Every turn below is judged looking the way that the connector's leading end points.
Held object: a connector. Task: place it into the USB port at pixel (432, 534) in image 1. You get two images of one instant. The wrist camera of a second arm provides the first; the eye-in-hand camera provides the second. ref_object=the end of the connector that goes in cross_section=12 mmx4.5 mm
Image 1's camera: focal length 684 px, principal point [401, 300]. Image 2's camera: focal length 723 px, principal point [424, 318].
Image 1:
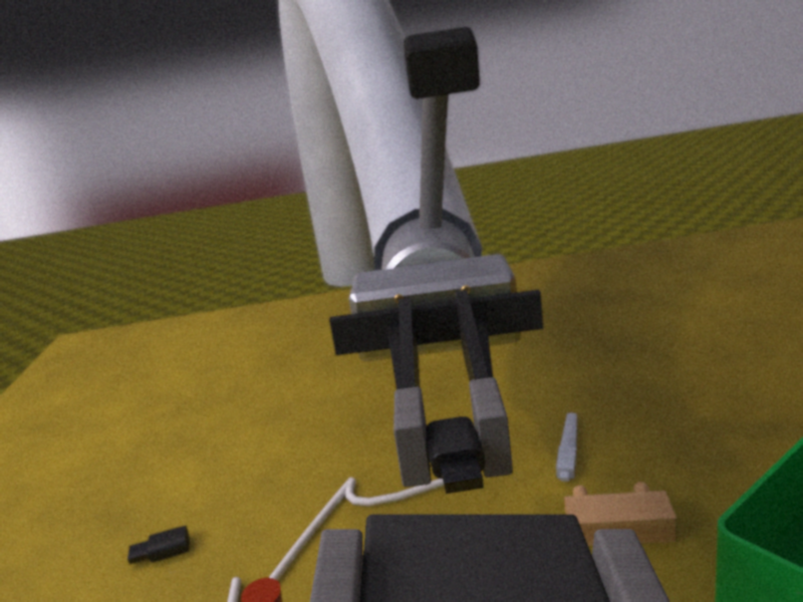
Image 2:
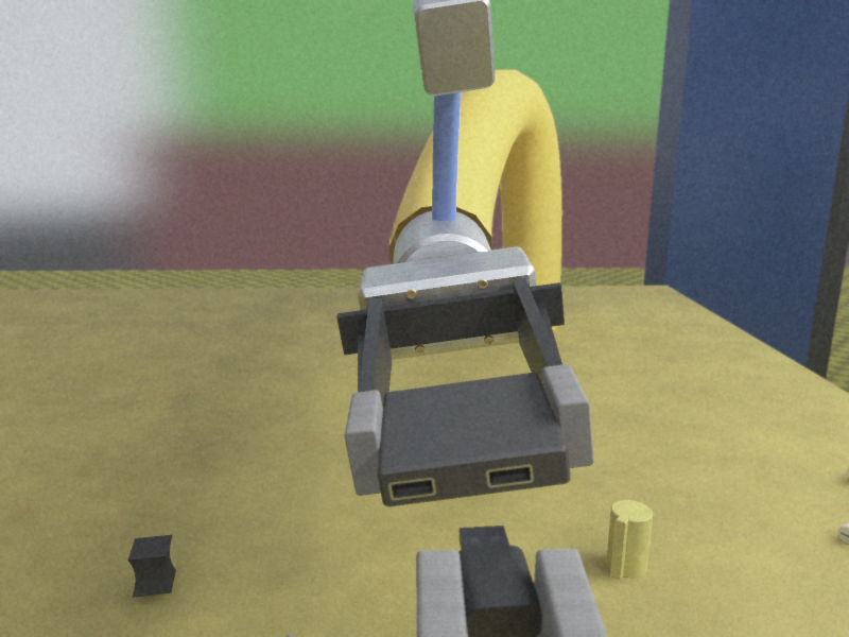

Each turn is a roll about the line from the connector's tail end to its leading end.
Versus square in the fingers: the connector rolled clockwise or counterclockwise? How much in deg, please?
0.0°
